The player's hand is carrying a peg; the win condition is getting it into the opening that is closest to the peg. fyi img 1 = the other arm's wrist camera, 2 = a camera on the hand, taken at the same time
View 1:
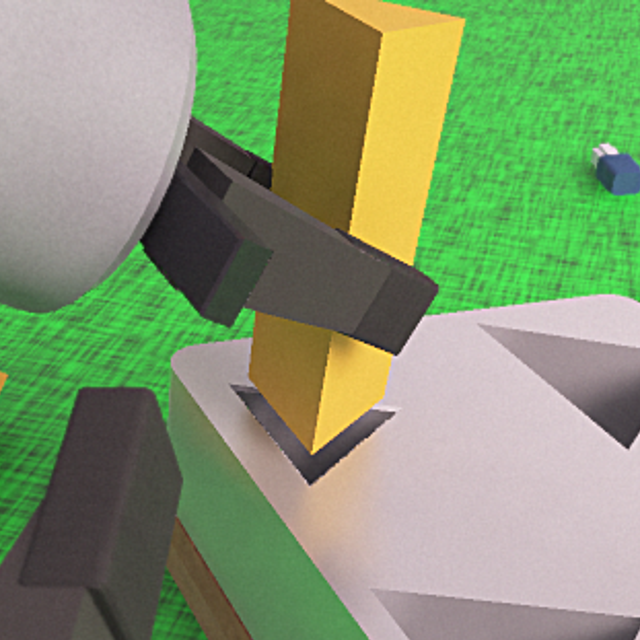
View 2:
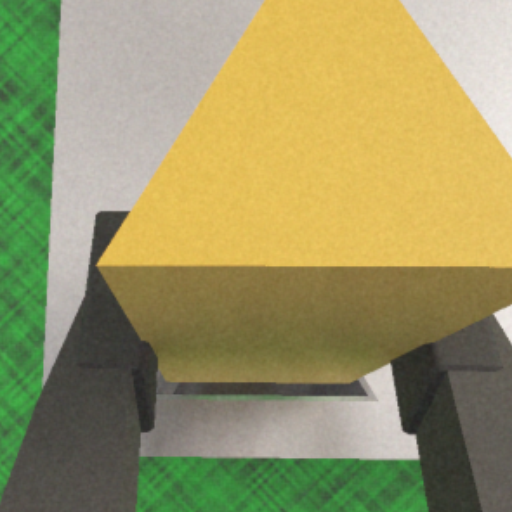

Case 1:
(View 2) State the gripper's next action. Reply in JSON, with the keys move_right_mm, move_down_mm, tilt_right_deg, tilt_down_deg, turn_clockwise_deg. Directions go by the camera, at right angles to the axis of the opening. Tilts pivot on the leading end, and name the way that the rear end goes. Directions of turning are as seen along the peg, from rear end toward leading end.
{"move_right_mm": 1.1, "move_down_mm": 0.1, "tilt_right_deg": 0, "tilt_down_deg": 1, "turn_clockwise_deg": 0}

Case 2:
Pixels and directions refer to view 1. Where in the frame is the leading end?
(314, 408)

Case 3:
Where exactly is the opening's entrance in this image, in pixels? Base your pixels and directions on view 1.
(314, 423)

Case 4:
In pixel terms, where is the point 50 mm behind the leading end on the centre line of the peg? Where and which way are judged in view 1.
(348, 207)

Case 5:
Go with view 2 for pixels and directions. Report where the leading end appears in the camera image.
(256, 330)

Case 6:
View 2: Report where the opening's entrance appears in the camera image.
(261, 334)

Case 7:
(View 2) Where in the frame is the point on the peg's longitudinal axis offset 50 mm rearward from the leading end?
(283, 264)

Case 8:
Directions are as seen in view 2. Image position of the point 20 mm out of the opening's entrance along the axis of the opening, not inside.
(270, 317)

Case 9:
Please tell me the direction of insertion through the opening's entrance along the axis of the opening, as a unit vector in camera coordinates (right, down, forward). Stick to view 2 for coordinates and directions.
[0.03, 0.19, 0.98]

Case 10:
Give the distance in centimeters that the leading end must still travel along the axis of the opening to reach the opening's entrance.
0.37 cm

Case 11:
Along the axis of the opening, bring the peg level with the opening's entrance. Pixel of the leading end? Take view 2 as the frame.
(255, 333)

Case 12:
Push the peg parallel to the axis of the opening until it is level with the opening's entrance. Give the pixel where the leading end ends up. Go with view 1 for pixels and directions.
(313, 421)

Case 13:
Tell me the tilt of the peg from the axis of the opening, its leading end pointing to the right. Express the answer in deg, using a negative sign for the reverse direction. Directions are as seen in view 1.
-0.8
